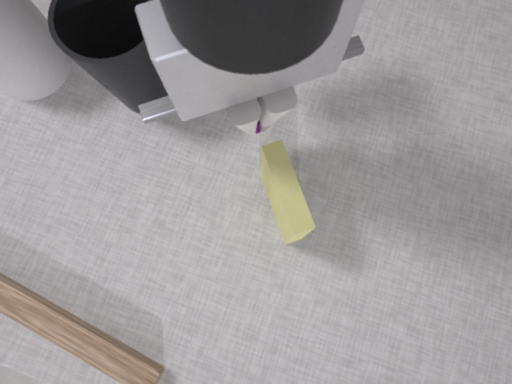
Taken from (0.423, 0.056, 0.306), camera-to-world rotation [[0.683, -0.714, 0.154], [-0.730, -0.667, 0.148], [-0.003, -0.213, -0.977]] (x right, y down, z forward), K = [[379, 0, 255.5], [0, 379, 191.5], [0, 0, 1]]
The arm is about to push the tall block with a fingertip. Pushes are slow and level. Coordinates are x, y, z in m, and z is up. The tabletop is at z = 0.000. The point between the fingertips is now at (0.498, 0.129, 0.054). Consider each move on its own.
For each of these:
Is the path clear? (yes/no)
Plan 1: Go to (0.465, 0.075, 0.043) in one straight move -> no
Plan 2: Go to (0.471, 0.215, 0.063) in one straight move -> no
